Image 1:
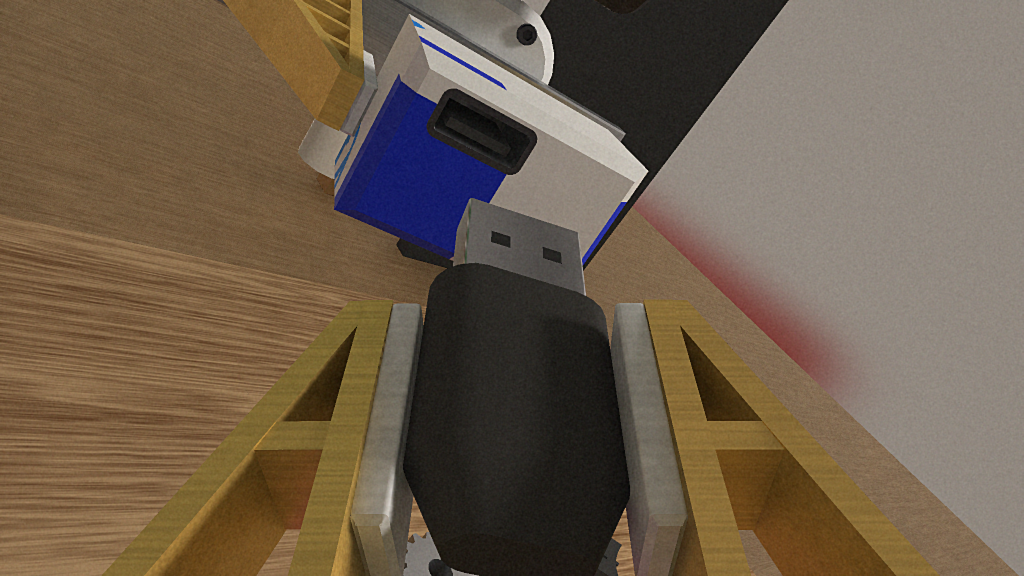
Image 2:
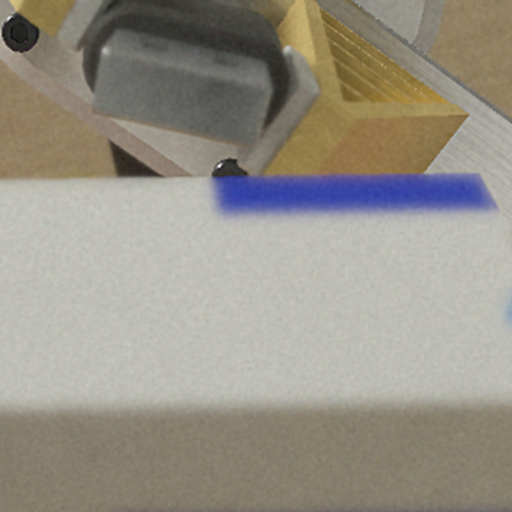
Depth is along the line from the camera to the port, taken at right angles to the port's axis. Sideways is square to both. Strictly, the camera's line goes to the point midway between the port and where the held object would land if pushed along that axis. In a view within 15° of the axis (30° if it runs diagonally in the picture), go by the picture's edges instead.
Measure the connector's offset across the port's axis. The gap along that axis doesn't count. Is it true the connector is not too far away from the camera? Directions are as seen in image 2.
No
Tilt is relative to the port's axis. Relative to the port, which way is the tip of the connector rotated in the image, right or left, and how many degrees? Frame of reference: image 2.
Left, 3 degrees
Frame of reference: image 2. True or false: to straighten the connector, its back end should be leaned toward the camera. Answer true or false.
true
